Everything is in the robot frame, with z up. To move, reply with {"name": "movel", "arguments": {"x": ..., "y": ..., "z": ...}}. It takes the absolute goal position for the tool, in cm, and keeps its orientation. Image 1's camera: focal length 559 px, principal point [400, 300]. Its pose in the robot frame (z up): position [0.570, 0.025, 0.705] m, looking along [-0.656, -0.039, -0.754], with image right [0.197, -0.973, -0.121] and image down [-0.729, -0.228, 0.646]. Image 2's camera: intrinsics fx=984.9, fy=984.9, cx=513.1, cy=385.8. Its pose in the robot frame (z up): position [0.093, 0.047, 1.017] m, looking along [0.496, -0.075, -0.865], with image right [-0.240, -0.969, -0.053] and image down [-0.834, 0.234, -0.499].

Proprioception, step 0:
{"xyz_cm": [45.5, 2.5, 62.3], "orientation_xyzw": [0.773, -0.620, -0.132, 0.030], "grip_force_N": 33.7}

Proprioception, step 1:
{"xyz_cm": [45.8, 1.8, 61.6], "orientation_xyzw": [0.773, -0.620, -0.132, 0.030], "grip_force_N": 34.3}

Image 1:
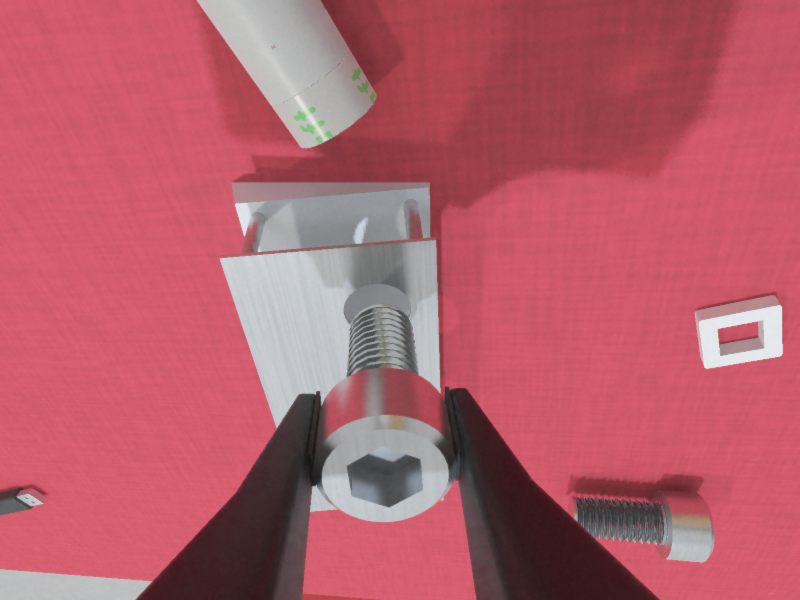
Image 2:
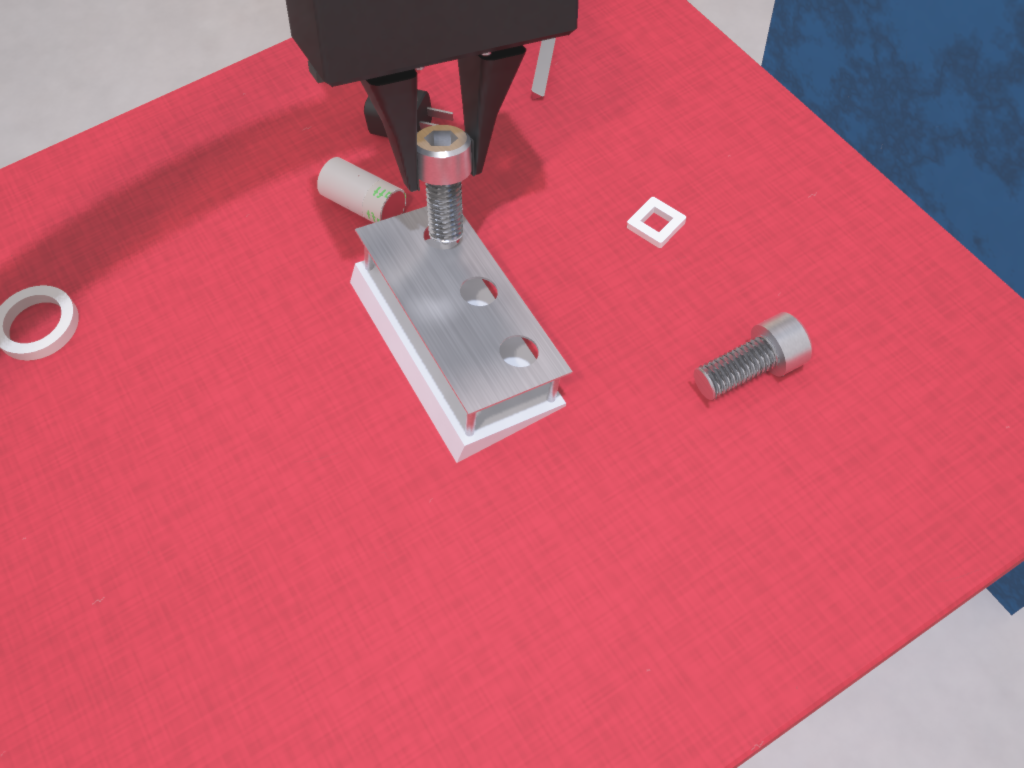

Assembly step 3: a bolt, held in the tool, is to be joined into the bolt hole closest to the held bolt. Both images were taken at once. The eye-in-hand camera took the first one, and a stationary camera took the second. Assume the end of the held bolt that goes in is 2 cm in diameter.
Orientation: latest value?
[0.773, -0.620, -0.132, 0.030]
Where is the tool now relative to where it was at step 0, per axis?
[0.3, -0.7, -0.7]
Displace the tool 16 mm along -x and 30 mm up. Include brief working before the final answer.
Now at [45.8, 1.8, 61.6]
Move by [-1.6, 0.0, 3.0]
x: 45.8 - 1.6 = 44.2
y: 1.8 + 0.0 = 1.8
z: 61.6 + 3.0 = 64.6
Final answer: {"name": "movel", "arguments": {"x": 44.2, "y": 1.8, "z": 64.6}}
